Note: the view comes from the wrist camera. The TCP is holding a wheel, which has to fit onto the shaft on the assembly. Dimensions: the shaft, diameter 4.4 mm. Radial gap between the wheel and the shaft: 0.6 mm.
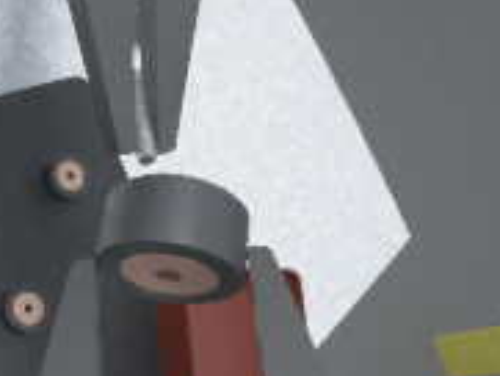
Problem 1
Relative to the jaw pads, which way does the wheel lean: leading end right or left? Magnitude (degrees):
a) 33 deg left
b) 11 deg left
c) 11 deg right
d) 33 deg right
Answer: c
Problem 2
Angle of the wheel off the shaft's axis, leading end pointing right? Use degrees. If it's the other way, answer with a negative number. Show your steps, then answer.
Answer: Leading end at (178, 210)
10 mm back along its center line: (171, 254)
If it were straight, that would be at (188, 251)
The difference has a component of 17.2 px left
At about 5.06 px/mm, that's 17.2 / 5.06 = 3.4 mm
Its back end leans asin(3.4 / 10) = 20° that way, so its leading end points right
=> 20
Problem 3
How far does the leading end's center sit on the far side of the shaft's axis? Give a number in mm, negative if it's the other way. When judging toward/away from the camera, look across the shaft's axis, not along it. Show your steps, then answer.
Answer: Leading end at (178, 210), shaft at (147, 160)
Gap along the axis ≈ 14.4 mm
Pushed straight on, it lands at (166, 157)
Its miss has a component of 0.8 px away from the camera
Scale that way ≈ 2.86 px/mm
Offset = 0.8 / 2.86 = 0.3 mm
=> 0.3
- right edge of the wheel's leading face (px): (250, 215)
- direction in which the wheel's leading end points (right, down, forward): [0.09, -0.89, 0.46]
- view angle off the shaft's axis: 51 deg
